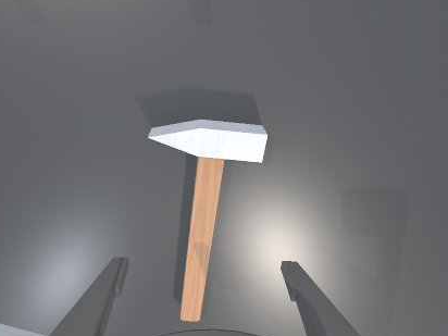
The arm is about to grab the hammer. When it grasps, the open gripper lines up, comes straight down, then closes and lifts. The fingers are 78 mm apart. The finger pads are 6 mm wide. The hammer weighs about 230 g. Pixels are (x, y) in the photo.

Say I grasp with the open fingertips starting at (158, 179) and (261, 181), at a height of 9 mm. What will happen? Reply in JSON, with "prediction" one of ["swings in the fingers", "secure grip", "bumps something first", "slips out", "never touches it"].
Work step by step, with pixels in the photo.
Way in: clear.
The fingers overlap it by 6 mm from their tips.
Width at the pads: 18 mm
Once gripped, the pads press on it head-on.
Weight: about 230 g
Center of mass: (214, 154), 22 mm horizontally from the middle of where it's gripped
The pads can hold that.
Answer: {"prediction": "secure grip"}
